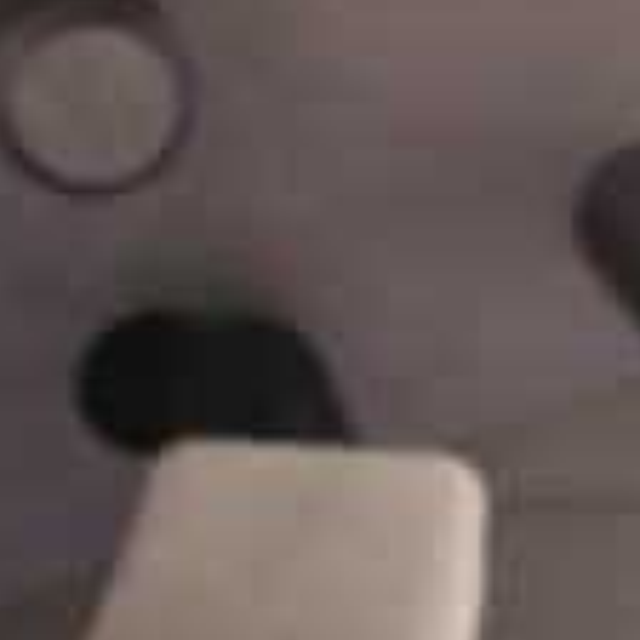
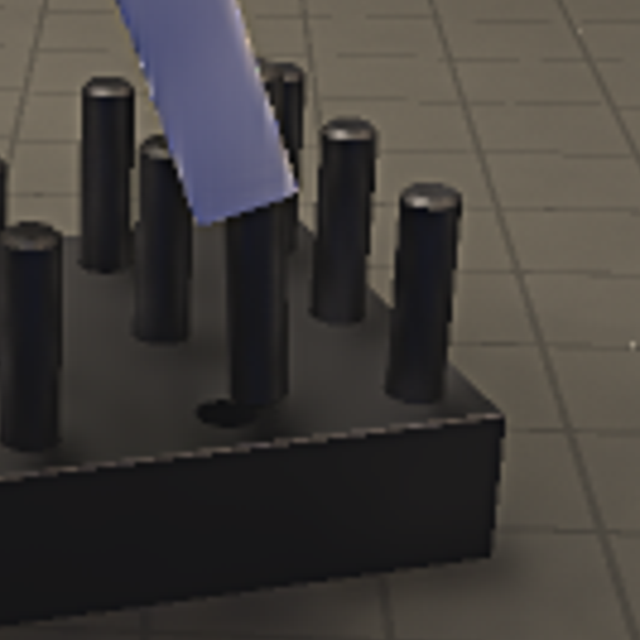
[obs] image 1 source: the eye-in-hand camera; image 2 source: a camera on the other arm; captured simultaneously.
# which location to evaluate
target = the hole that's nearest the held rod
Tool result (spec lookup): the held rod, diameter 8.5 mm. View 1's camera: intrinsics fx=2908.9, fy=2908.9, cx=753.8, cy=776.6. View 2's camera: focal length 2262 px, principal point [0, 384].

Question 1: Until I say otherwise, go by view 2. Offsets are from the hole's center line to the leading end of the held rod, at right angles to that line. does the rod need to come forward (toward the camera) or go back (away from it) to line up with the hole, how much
forward, 1.2 mm
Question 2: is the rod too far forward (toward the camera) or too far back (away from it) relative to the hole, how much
too far back, 1.2 mm
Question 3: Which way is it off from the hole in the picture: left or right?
Right
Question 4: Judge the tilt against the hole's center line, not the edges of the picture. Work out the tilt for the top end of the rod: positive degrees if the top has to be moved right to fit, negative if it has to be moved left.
+3.8°
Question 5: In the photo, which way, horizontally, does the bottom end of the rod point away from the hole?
Right
